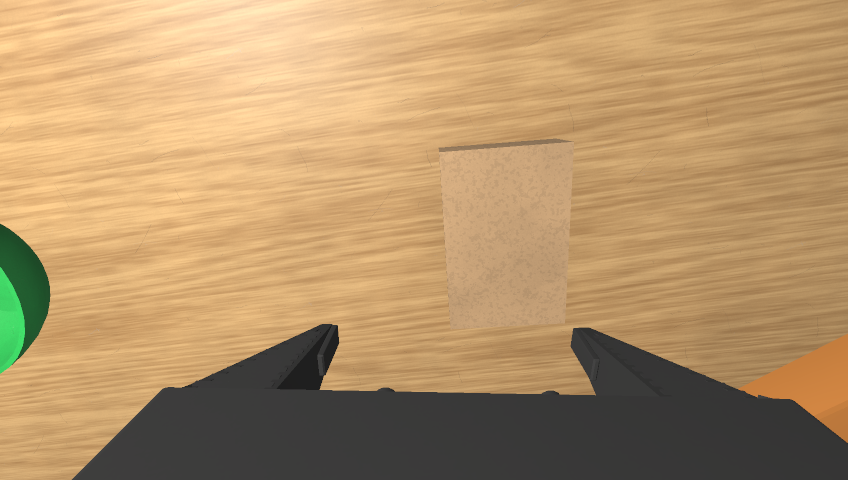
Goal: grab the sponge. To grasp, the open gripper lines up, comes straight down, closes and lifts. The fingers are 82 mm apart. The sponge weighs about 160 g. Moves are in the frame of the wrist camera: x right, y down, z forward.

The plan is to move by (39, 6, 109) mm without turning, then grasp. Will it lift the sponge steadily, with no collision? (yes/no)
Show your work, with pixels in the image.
Open fingertips: (437, 300) and (563, 302)
Their height above the table: 5 mm
Way in: clear.
The fingers overlap it by 24 mm from their tips.
Width at the pads: 67 mm
Once gripped, the pads press on it head-on.
Weight: about 160 g
Center of mass: (502, 235), 50 mm horizontally from the middle of where it's gripped
The pads can hold that.
Answer: yes

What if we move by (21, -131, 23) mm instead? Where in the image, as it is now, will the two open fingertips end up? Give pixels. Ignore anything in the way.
(402, 6) and (600, 3)

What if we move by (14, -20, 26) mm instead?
(385, 270) and (579, 272)

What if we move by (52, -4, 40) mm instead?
(470, 302) and (649, 304)

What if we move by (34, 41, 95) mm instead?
(430, 360) and (564, 362)

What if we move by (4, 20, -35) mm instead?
(321, 443) and (641, 451)

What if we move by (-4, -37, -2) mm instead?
(327, 230) and (562, 231)
